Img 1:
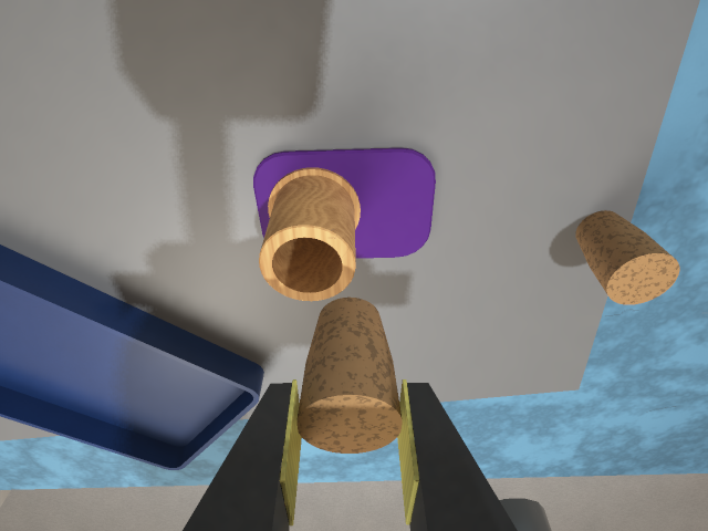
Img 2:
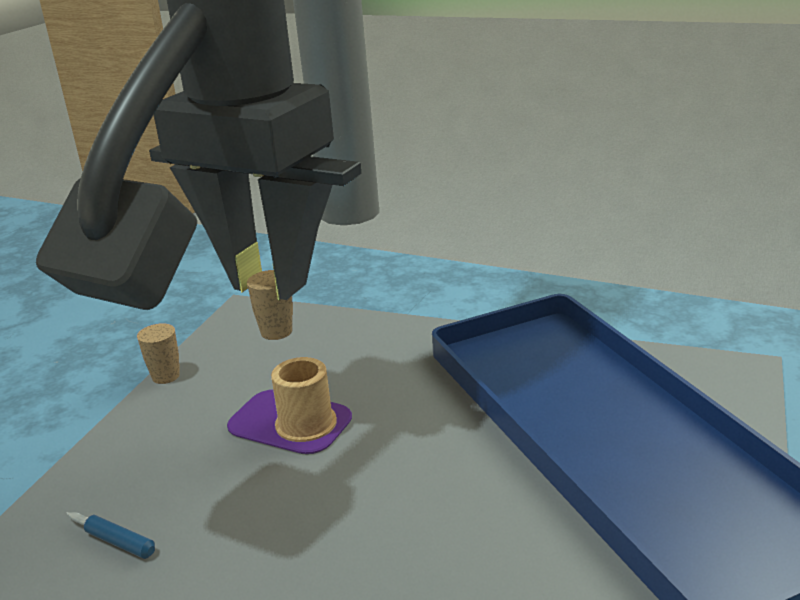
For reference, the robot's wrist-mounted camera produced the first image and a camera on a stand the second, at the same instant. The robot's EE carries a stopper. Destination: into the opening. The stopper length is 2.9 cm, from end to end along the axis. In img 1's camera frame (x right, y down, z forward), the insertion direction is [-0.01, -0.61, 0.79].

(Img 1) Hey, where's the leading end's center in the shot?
[349, 320]
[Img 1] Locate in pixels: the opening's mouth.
[307, 266]
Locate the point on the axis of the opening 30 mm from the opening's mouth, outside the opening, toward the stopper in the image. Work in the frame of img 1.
[297, 347]
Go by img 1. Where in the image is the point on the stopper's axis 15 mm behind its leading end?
[349, 368]
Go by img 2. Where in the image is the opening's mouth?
[298, 371]
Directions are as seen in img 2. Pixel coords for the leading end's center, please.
[276, 332]
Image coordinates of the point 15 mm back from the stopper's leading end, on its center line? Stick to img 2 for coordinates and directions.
[272, 305]
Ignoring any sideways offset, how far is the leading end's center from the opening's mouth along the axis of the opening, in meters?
0.019 m
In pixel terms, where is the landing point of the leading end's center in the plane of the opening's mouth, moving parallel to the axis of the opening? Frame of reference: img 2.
[281, 364]
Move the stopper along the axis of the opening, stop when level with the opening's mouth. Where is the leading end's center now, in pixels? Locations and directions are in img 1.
[349, 273]
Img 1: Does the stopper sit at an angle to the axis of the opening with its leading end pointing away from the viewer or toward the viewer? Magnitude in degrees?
0°
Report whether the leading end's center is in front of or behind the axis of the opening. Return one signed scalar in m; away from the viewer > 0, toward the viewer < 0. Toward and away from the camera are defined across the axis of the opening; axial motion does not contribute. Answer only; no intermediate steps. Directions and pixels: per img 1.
0.001
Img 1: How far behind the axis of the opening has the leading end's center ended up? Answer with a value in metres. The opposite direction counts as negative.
0.001
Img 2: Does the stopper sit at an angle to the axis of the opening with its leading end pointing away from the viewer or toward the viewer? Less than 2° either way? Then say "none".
none
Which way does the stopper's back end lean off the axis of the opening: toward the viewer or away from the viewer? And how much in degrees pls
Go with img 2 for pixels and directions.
0°
